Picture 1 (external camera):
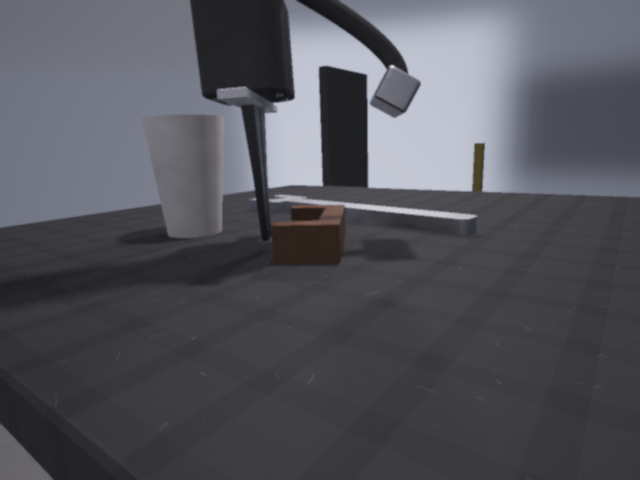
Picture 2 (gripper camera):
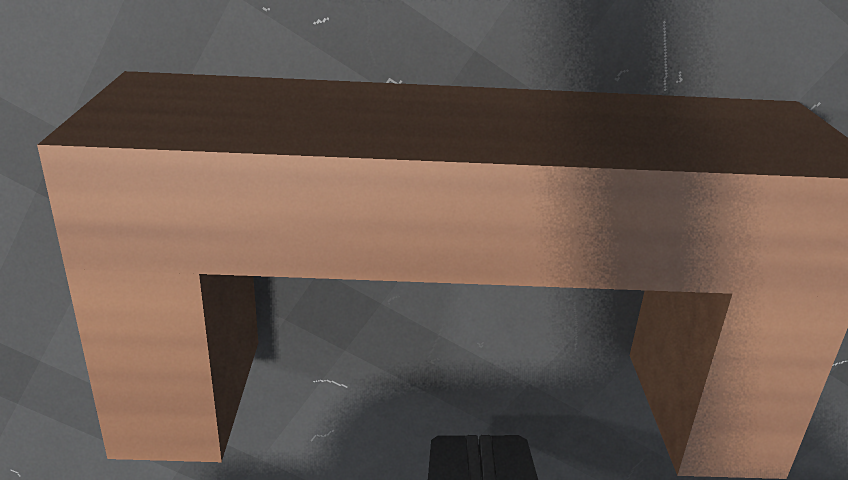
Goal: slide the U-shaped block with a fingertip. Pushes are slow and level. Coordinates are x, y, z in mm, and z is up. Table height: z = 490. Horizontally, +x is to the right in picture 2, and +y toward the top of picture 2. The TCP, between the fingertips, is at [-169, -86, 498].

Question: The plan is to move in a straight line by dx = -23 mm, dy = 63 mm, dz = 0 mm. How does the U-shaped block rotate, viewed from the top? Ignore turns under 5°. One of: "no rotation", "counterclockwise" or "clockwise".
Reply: clockwise

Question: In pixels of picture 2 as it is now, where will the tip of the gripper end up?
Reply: [316, 80]

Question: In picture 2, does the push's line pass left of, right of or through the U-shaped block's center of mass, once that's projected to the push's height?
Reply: Left of it

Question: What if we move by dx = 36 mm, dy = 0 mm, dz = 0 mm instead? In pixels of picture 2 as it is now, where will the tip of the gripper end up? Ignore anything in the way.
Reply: [693, 440]

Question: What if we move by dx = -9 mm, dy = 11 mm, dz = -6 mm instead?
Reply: [423, 367]
